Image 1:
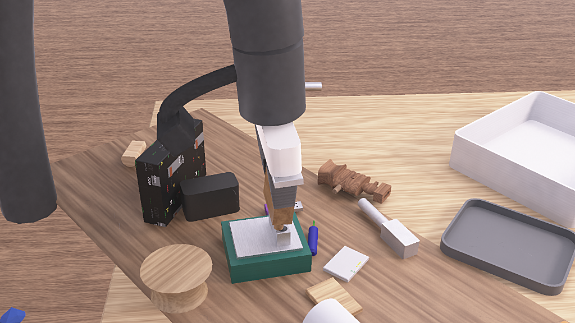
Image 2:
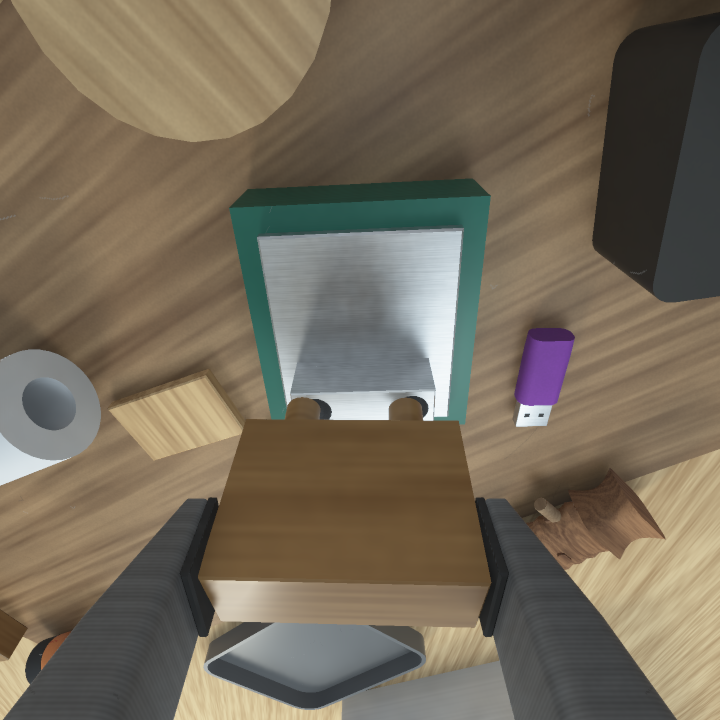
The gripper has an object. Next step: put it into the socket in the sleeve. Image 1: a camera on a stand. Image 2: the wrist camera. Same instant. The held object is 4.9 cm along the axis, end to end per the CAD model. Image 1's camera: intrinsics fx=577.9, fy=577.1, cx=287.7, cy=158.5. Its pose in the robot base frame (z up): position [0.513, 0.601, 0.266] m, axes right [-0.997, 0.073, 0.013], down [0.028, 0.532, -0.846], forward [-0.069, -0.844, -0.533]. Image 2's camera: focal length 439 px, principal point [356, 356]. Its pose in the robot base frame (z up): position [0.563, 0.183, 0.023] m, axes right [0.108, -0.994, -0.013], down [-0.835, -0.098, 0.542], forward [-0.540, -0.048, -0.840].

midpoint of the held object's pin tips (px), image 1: [275, 218]
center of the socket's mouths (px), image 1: [279, 219]
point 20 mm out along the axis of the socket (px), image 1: [279, 202]
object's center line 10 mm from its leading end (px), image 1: [276, 210]
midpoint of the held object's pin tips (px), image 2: [354, 407]
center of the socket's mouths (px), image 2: [363, 410]
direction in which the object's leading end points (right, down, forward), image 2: [0.03, -0.62, 0.78]
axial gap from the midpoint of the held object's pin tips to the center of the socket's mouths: 3.6 mm
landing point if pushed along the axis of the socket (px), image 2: [354, 399]
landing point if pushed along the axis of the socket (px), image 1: [275, 221]
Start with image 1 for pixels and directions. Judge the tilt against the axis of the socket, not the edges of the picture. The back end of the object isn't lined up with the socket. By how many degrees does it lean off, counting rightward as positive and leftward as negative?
+6°
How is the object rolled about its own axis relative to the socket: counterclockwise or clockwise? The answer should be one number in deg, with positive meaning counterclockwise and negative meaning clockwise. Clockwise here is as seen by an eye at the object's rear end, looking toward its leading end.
-2
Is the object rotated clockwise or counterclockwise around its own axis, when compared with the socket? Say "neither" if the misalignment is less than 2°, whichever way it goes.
neither
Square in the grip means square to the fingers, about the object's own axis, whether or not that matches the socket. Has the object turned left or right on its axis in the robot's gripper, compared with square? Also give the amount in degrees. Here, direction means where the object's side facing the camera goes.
1° right
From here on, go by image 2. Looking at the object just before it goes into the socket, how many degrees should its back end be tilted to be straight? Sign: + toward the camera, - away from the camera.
+6°
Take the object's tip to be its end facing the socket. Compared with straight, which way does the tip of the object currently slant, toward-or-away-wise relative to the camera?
Toward the camera
